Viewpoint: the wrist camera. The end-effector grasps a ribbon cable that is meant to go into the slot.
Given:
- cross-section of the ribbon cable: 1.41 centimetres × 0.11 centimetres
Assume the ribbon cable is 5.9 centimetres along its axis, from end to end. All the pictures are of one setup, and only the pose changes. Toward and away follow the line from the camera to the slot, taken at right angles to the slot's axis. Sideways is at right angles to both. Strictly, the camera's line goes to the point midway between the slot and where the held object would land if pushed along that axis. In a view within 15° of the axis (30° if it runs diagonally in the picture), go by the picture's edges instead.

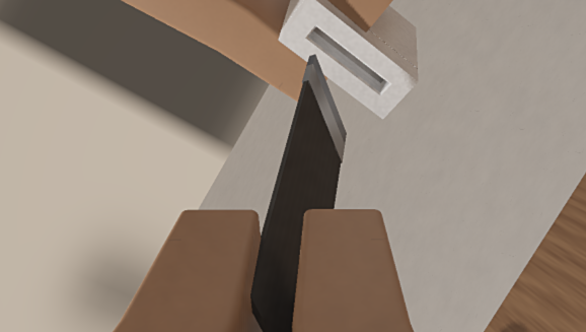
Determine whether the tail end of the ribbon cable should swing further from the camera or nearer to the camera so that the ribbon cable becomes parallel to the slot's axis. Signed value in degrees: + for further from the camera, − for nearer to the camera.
+2
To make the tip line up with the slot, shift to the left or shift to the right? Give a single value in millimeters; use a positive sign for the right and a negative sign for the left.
+2.5
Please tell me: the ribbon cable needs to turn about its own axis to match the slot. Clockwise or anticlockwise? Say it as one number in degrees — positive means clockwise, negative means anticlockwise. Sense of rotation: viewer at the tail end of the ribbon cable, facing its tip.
-32
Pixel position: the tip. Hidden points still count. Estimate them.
(328, 95)
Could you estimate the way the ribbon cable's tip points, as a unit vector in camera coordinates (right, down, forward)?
[0.04, -0.57, 0.82]

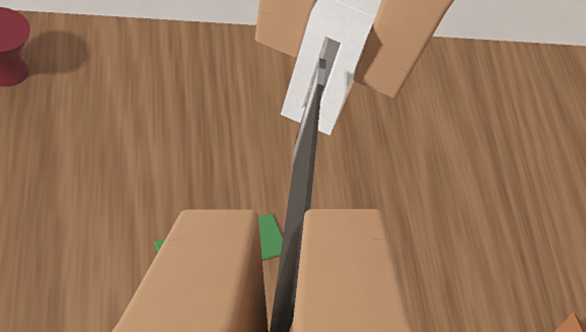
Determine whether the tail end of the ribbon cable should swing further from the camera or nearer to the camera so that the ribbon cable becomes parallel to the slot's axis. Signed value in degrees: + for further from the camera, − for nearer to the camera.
+19
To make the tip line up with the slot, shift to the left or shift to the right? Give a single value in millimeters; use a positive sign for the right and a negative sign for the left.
-0.1
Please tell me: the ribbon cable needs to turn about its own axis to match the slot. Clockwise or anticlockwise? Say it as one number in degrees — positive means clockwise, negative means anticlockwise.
+2
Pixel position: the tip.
(310, 99)
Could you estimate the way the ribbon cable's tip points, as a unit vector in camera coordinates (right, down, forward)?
[-0.01, -0.56, 0.83]

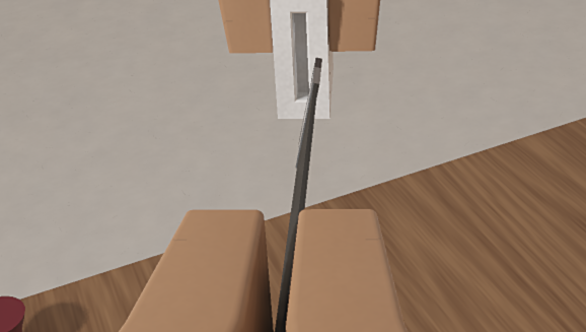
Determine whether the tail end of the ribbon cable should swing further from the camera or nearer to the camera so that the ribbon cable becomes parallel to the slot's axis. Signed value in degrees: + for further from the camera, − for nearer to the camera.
0
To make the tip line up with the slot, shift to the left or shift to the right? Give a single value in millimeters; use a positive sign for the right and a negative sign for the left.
-2.5
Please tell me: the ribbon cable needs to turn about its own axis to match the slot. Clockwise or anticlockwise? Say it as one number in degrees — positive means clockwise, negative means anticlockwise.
-13
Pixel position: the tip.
(310, 99)
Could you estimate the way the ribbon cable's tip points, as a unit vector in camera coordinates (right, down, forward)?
[-0.01, -0.56, 0.83]

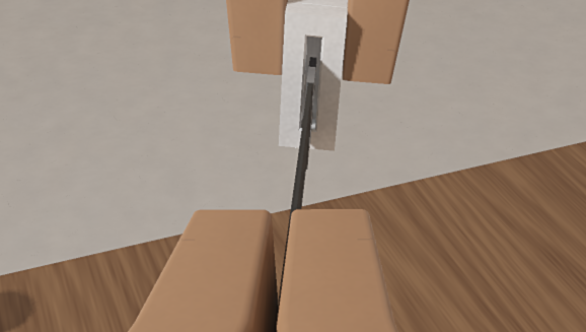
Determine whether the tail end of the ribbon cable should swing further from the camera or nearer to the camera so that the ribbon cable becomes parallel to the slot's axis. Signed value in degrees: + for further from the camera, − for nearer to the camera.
0
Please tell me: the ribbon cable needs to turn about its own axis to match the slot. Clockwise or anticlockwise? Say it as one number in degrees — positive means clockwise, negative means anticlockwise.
0
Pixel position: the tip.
(310, 99)
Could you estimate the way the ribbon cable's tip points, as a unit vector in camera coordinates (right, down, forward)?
[-0.01, -0.56, 0.83]

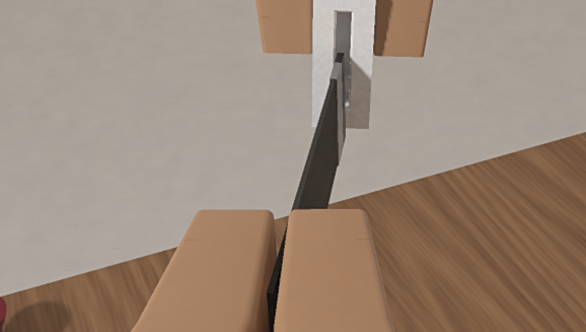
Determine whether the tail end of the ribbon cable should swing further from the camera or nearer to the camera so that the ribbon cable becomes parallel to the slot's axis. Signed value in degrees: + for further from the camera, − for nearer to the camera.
-1
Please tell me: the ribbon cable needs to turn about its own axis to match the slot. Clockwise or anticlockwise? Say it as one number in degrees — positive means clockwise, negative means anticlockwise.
+3
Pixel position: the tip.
(341, 95)
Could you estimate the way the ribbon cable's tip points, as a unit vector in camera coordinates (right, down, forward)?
[0.08, -0.57, 0.82]
